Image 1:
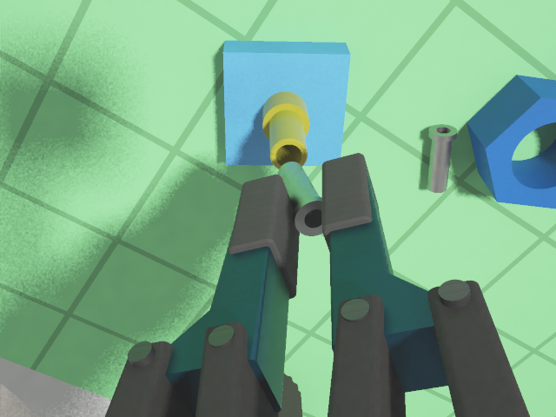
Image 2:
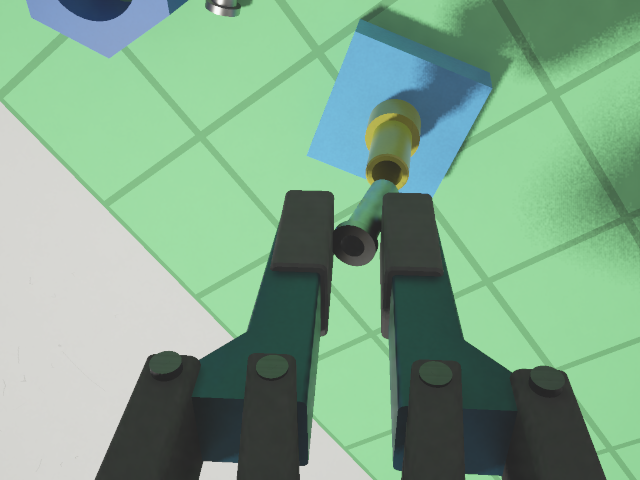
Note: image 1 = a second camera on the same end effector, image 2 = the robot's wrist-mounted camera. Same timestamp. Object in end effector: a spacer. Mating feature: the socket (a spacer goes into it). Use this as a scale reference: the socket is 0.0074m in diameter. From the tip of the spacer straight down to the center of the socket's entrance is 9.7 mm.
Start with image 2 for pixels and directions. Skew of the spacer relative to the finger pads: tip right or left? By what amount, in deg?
17 degrees right
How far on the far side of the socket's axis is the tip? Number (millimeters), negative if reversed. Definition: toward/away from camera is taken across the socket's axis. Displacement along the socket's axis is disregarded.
0
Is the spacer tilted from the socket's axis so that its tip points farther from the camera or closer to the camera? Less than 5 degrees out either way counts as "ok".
ok
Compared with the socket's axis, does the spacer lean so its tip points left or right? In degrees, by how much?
12 degrees right
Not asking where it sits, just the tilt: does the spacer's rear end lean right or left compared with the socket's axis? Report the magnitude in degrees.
12 degrees left
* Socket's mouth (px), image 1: x=288, y=156
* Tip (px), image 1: x=290, y=173
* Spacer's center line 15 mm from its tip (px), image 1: x=305, y=201
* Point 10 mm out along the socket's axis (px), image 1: x=290, y=173
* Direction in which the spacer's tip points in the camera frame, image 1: [-0.22, -0.50, 0.84]
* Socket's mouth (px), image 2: x=387, y=174
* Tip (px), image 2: x=384, y=193
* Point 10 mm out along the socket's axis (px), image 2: x=383, y=194
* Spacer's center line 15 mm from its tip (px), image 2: x=364, y=225
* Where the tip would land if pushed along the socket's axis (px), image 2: x=387, y=173
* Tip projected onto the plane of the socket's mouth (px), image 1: x=289, y=156
